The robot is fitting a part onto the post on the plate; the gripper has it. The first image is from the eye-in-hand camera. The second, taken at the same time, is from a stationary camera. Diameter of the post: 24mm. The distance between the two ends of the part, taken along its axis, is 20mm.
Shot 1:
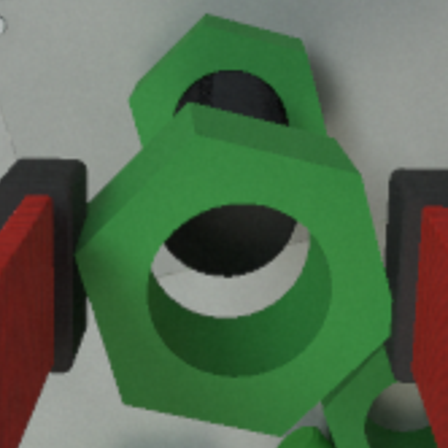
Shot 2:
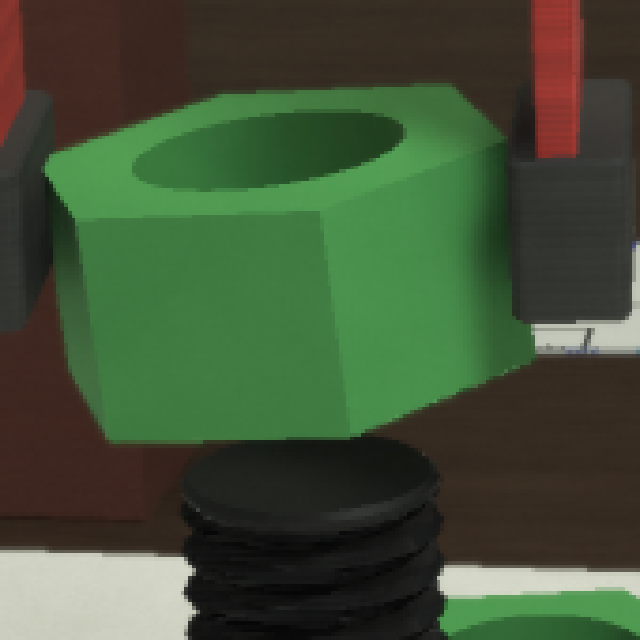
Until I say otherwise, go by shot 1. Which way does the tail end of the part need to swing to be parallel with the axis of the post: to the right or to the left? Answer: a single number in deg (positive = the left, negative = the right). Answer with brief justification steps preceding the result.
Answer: Leading end at (228, 241)
20 mm back along its center line: (239, 290)
If it were straight, that would be at (225, 290)
The difference has a component of 13.9 px to the right
At about 7.57 px/mm, that's 13.9 / 7.57 = 1.8 mm
Its tail end leans asin(1.8 / 20) = 5° that way, so its leading end points to the left
So: 5

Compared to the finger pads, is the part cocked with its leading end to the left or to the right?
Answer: left

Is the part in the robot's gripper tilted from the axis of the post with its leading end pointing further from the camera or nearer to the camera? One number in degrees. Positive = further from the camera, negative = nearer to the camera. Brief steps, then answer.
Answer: Leading end at (228, 241)
20 mm back along its center line: (239, 290)
If it were straight, that would be at (225, 290)
The difference has a component of 0.0 px nearer to the camera
At about 7.11 px/mm, that's 0.0 / 7.11 = 0.0 mm
Its tail end leans asin(0.0 / 20) = 0° that way
So: 0

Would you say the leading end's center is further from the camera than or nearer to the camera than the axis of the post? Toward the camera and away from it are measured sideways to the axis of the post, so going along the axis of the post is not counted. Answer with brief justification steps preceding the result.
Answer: Shot 1: leading end at (228, 241), post at (225, 210)
Shot 2: leading end at (299, 367), post at (309, 471)
Let g be the gap along the axis, d the offset away from shot 1's camera, and s the offset to the right in shot 1
s ≈ 0.8 mm
In shot 1 it looks 4.6 mm out along the axis: 0.3 g + 0.96 d - 0.01 s = 4.6
In shot 2 it looks 9.3 mm out along the axis: 0.94 g + 0.33 d + 0.04 s = 9.3
Solving: g = 9.2 mm, d = 1.9 mm
So: further
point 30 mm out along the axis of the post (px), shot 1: (220, 278)
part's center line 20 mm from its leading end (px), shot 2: (268, 154)
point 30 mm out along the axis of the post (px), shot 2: (294, 149)
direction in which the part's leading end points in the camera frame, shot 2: [0.13, 0.96, 0.24]
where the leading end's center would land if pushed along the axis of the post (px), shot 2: (303, 464)
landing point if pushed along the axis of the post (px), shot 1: (229, 222)

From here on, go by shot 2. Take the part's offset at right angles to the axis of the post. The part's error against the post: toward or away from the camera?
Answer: Away

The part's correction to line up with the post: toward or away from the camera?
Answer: Toward
